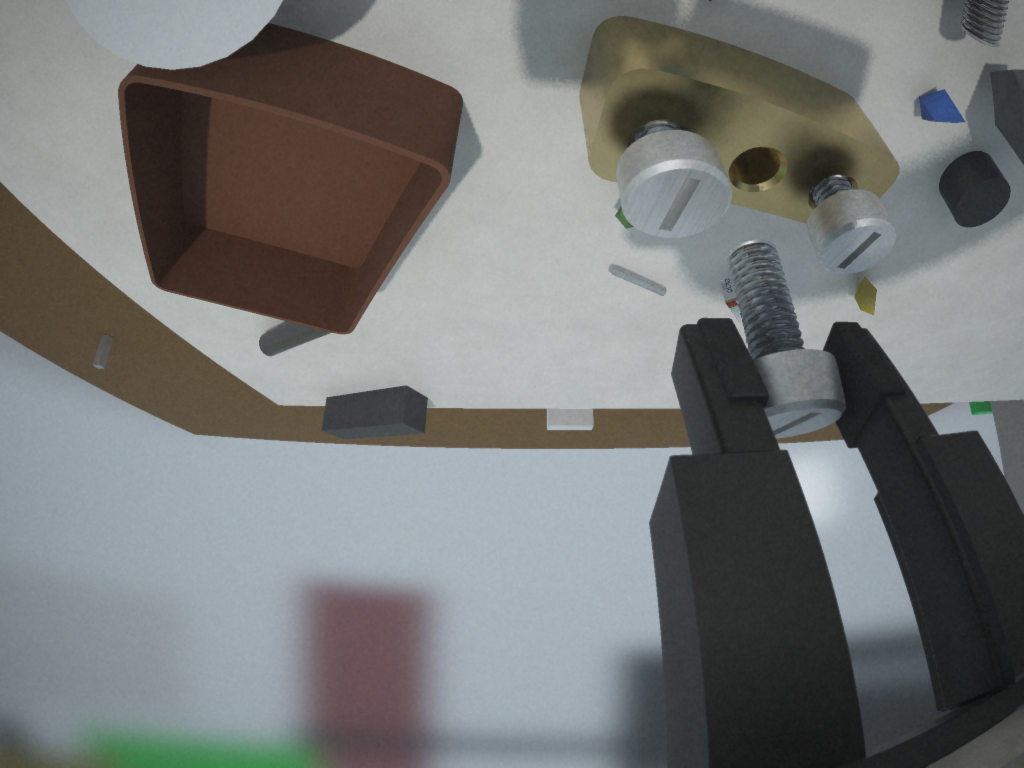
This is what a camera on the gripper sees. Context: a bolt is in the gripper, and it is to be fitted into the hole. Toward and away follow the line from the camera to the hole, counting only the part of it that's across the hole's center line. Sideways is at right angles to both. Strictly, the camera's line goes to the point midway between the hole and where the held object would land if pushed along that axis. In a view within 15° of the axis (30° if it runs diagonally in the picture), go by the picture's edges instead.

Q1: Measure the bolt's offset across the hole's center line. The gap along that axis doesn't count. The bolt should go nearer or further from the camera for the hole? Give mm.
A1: Nearer, 0.9 mm.
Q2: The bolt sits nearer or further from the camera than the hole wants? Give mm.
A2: Further, 0.9 mm.
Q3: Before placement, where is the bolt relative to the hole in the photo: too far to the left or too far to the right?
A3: It's too far to the left.
